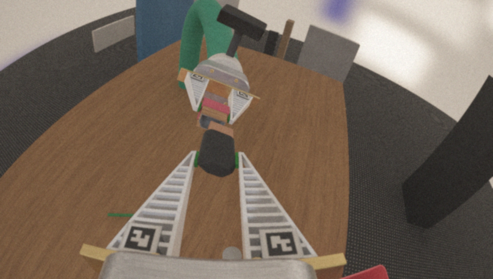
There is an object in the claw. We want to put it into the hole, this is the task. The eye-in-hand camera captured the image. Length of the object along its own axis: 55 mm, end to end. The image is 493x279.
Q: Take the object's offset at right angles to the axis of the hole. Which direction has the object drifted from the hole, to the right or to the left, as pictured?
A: It has drifted to the right.

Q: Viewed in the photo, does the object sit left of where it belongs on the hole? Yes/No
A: No

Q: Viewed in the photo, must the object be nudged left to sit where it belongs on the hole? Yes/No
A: Yes
